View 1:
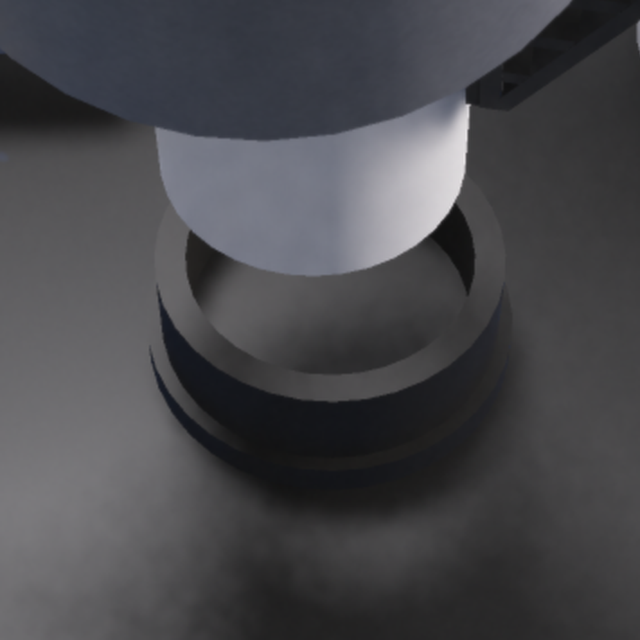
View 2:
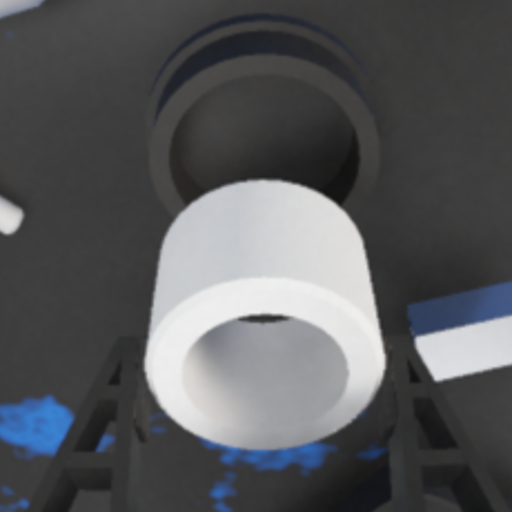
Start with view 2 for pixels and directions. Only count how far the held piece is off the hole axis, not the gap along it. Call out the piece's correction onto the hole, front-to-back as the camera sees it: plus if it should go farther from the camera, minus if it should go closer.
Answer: -6 mm
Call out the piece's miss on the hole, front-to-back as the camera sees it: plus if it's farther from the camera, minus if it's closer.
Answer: +6 mm
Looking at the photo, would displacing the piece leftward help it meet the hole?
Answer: No
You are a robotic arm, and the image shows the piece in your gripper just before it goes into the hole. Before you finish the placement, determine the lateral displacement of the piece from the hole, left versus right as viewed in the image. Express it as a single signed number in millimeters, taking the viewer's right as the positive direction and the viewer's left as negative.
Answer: -1 mm
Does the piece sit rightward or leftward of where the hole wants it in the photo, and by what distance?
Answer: Leftward, 1 mm
